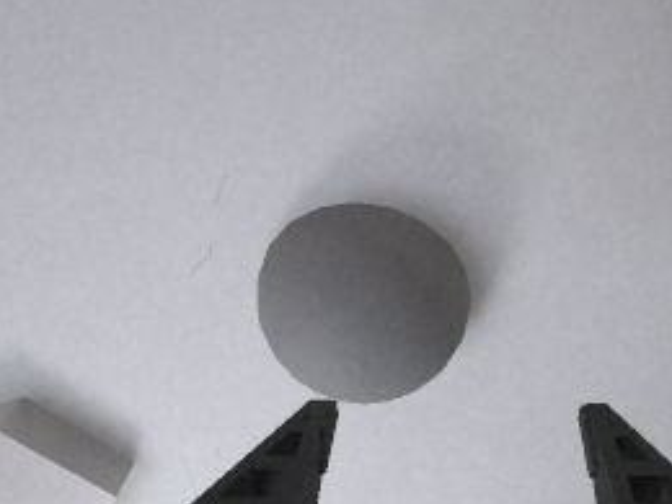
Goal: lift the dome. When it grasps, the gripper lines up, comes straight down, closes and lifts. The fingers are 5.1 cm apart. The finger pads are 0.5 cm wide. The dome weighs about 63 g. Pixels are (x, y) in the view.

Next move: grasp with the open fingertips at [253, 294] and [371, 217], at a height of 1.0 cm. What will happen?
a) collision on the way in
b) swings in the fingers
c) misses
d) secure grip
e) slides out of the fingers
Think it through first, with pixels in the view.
Way in: a finger hits the dome at [257, 299].
Answer: a
